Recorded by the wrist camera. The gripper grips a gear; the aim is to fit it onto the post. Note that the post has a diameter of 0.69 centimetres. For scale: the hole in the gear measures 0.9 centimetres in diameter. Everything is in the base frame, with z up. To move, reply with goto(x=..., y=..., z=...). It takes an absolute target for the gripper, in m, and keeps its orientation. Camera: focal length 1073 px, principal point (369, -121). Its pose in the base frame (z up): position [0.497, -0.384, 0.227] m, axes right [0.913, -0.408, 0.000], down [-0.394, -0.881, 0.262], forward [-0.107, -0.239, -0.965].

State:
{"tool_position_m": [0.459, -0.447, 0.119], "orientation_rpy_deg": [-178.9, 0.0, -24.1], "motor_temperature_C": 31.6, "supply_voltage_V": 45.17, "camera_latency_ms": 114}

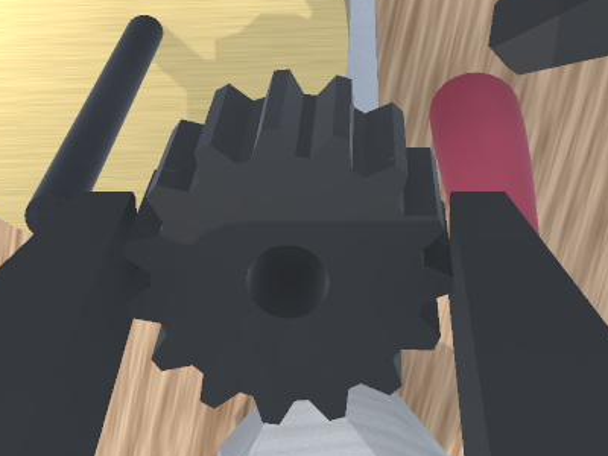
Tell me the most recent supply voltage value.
45.17 V
